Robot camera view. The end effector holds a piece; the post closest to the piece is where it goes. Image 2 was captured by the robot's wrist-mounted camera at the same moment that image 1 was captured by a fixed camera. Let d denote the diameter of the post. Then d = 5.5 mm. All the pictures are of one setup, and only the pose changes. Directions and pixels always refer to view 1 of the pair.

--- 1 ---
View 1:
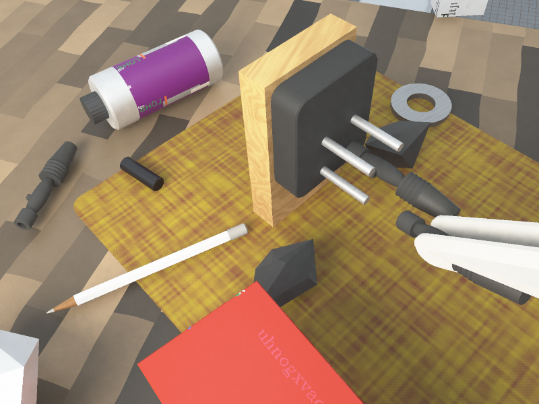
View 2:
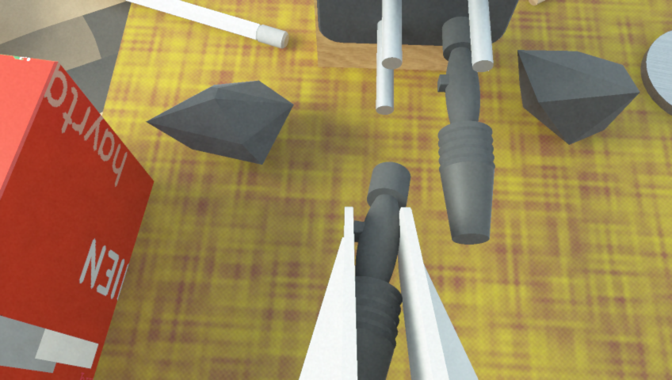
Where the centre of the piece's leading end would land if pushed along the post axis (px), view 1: (369, 196)
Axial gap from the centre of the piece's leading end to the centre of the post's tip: 22.8 mm

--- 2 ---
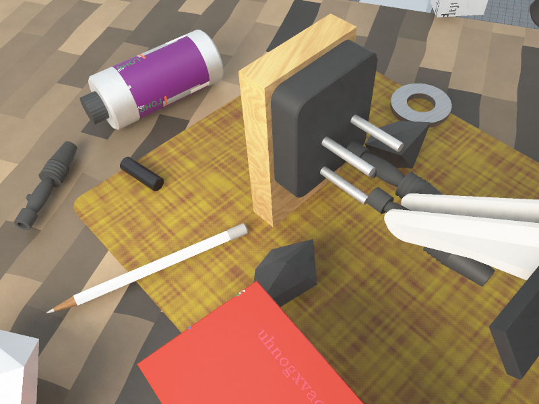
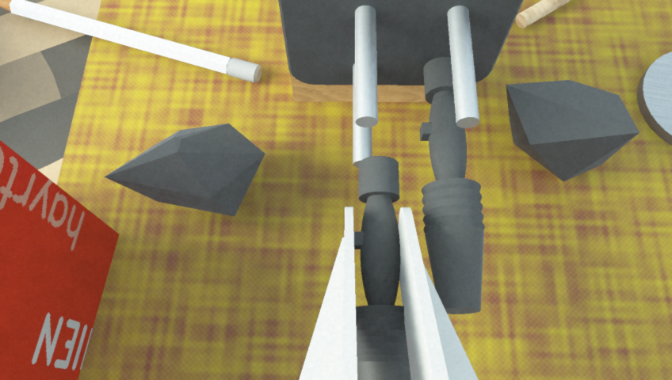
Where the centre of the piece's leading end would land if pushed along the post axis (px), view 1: (372, 194)
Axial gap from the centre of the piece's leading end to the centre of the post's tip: 0.3 mm
